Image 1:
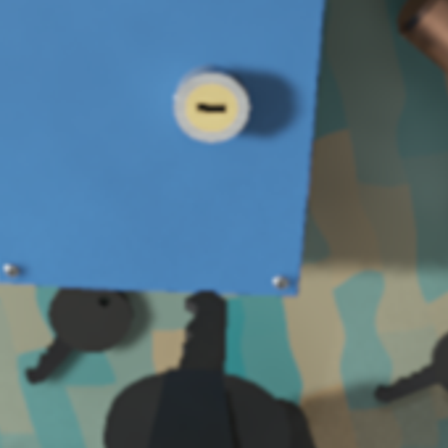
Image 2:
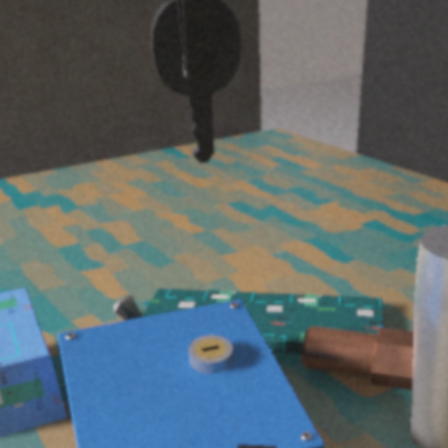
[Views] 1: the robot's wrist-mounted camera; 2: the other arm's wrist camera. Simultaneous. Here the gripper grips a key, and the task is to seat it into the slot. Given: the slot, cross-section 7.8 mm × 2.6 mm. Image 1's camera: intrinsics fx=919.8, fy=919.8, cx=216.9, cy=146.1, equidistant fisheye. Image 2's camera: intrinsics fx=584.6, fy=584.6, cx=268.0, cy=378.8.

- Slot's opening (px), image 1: [211, 108]
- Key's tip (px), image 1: [207, 294]
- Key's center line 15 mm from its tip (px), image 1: [203, 349]
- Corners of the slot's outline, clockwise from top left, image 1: [196, 102], [226, 104], [226, 113], [196, 112]
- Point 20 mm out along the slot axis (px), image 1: [210, 141]
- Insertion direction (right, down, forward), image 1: [0.01, -0.43, 0.90]
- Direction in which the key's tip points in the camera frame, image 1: [0.03, -0.46, 0.89]
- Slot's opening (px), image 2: [210, 348]
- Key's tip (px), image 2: [203, 161]
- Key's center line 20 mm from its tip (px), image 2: [199, 100]
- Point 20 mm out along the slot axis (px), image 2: [209, 311]
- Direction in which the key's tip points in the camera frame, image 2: [-0.02, 0.70, 0.71]
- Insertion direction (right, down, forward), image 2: [-0.03, 0.73, 0.68]
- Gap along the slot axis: 83.2 mm
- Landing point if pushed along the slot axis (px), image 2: [211, 349]
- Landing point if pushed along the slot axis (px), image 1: [213, 109]

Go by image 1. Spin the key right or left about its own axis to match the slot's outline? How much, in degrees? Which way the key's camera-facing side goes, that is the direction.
Left, 1°
